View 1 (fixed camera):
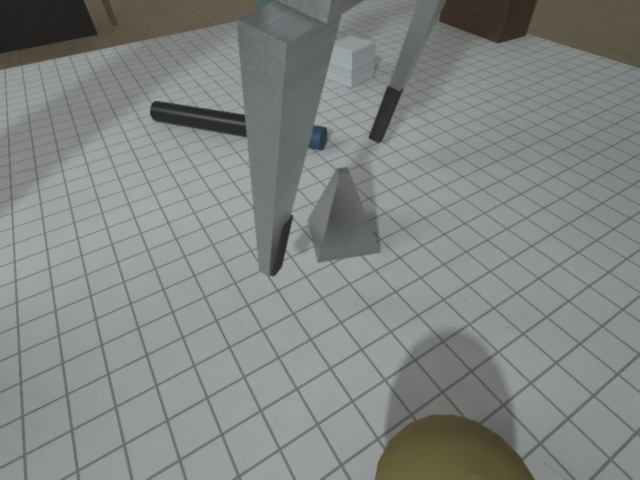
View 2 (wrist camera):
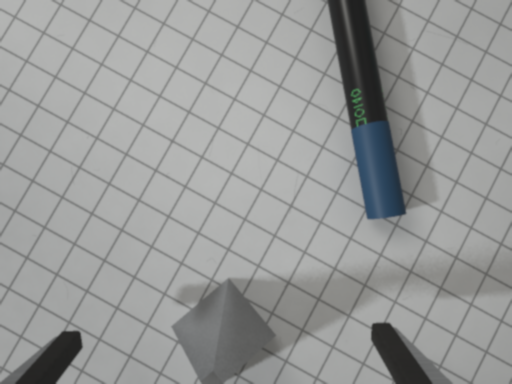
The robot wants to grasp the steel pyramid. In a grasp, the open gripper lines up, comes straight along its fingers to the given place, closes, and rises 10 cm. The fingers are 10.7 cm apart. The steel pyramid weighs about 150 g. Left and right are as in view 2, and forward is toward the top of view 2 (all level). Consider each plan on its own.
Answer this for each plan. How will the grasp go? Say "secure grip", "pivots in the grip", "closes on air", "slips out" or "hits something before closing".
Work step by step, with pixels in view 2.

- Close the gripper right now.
Open fingertips: (82, 339) and (370, 331)
Their height above the table: 2.5 cm
Way in: clear.
The fingers overlap it by 1.9 cm from their tips.
They meet a corner or a slope.
That's too steep for friction to hold.
Answer: slips out

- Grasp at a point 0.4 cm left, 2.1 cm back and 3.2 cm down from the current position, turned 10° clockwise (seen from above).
Open fingertips: (109, 338) and (336, 371)
Their height above the table: -0.6 cm
Way in: a finger hits the table at (98, 356).
Answer: hits something before closing
